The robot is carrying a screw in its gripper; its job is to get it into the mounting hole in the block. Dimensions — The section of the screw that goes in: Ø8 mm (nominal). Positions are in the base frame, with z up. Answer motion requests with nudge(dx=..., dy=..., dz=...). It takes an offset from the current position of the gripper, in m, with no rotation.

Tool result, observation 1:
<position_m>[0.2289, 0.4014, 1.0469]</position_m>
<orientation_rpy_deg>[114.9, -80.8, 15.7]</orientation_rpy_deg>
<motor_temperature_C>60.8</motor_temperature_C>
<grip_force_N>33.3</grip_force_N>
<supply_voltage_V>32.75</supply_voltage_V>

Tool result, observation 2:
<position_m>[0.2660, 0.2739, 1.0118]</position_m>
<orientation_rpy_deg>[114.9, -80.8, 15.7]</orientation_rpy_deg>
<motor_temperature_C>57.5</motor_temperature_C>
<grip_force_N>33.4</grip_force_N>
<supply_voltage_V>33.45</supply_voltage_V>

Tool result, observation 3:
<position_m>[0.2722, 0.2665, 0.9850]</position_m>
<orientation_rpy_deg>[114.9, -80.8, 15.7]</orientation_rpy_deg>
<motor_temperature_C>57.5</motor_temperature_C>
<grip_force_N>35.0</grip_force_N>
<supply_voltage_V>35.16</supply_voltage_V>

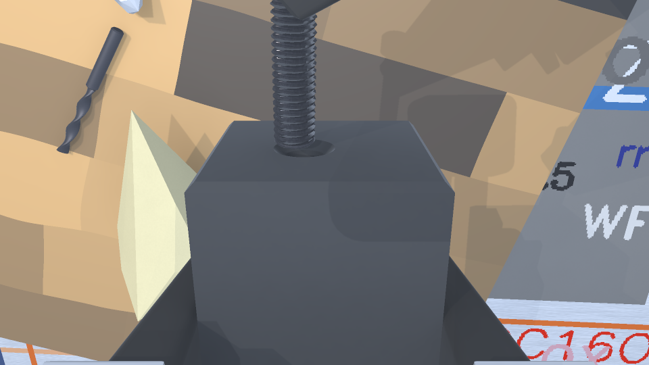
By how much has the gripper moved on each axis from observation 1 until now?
[0.0433, -0.1349, -0.0619]

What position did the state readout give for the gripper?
[0.2722, 0.2665, 0.9850]

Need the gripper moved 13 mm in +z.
nudge(dx=0.0000, dy=0.0000, dz=0.0130)
